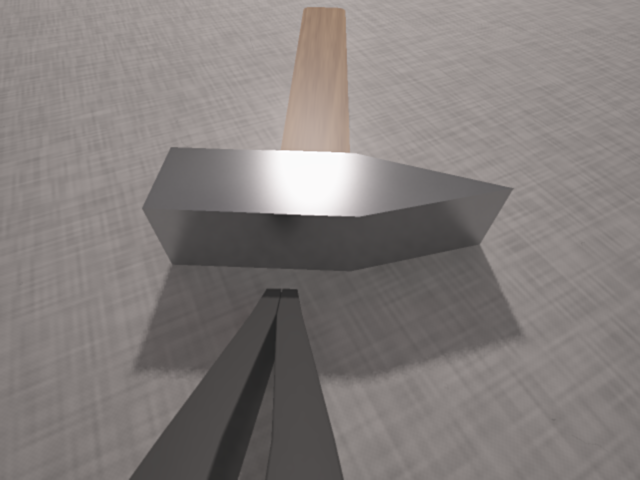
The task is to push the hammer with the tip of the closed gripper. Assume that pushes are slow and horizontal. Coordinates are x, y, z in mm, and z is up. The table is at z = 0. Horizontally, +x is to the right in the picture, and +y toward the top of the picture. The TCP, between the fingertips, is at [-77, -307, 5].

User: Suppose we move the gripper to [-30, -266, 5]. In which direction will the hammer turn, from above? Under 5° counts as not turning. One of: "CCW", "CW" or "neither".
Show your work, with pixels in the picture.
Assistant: The push goes from [282, 307] to [410, 213].
In the picture, it goes mostly right.
The center of mass is at [303, 197]. Projected to the push's height, it's at [303, 213].
The push's line passes below the center of mass.
Pushing right, below the center of mass, turns it counterclockwise.
Answer: CCW
